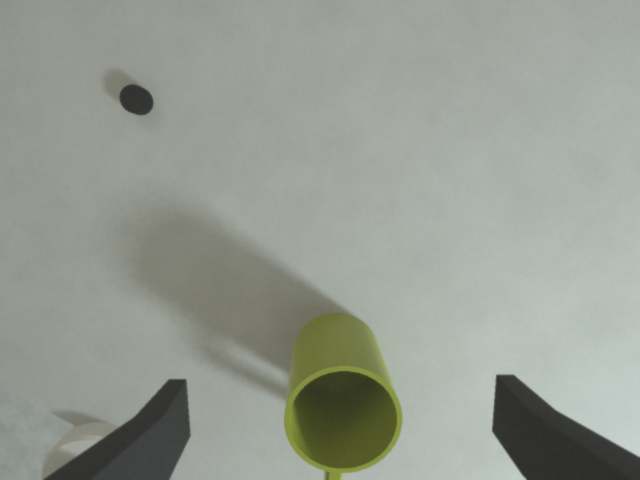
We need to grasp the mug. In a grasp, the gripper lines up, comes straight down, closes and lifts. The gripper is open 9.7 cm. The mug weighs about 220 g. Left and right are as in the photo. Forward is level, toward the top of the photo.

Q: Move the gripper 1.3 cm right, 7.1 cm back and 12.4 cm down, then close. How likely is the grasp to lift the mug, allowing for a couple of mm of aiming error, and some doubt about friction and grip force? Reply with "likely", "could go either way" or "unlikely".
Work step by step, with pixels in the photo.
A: Open fingertips: [275, 392] and [419, 389]
Their height above the table: 8.5 cm
Way in: clear.
The fingers overlap it by 1.0 cm from their tips.
Width at the pads: 7.5 cm
Once gripped, the pads press on it about 10° from head-on.
Weight: about 220 g
Center of mass: [337, 384], 2.2 cm horizontally from the middle of where it's gripped
The pads can hold that.
Answer: likely

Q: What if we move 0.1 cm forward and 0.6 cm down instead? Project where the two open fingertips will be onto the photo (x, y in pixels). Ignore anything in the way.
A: [195, 394] and [485, 390]

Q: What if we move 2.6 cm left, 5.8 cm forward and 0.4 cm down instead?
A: [95, 224] and [418, 220]
